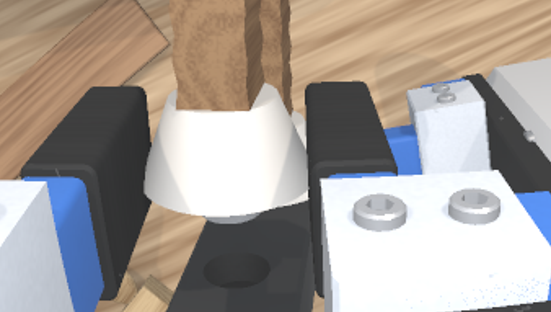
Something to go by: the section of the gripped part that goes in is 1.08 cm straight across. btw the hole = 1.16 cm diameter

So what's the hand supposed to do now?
It's lined up and straight, so guide it straight in.

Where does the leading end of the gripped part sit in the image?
(231, 209)

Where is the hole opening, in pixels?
(236, 269)

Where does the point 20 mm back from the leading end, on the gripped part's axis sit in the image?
(222, 93)

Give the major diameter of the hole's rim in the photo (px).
67

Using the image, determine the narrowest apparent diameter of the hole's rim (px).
36

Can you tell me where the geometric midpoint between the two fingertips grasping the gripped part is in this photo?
(228, 140)

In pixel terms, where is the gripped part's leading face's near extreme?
(232, 223)

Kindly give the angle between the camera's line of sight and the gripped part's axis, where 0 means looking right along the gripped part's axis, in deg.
63

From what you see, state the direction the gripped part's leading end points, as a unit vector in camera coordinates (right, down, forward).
[-0.01, 0.97, 0.24]

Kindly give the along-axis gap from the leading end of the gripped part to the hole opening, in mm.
11.8

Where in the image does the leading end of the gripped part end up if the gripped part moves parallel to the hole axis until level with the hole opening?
(236, 269)

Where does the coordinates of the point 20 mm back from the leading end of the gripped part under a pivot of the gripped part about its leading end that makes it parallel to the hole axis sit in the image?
(222, 93)

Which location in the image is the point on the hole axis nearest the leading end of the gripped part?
(231, 209)

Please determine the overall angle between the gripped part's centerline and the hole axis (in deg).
0
